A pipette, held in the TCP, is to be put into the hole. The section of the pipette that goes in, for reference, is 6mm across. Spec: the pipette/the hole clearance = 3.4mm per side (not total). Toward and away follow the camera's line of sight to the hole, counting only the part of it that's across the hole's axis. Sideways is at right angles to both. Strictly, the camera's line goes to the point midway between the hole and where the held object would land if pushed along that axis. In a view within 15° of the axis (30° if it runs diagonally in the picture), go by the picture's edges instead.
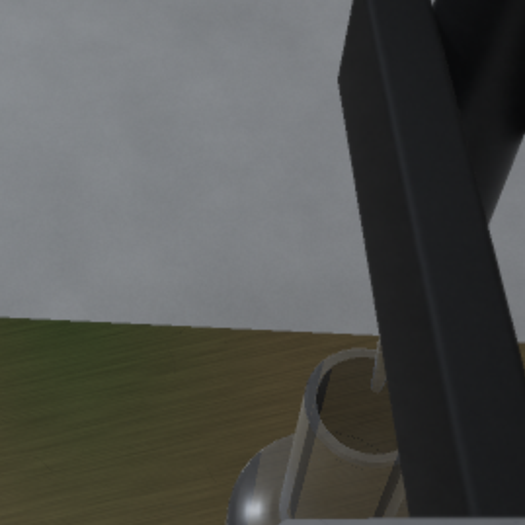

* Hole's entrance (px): (369, 404)
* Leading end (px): (376, 388)
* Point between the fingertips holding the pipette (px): (467, 23)
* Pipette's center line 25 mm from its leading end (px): (415, 268)
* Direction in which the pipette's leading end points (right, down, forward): [0.00, 0.67, 0.75]
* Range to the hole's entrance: 14.7 cm
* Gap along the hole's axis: 7.6 mm
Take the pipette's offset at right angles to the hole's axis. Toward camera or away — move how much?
1.9 mm away from the camera.
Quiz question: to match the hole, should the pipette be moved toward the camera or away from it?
Away from it
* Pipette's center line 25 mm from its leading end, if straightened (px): (415, 268)
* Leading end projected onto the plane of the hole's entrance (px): (366, 418)
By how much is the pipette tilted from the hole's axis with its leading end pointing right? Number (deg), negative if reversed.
0
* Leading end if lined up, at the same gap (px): (378, 373)
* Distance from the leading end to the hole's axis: 1.9 mm
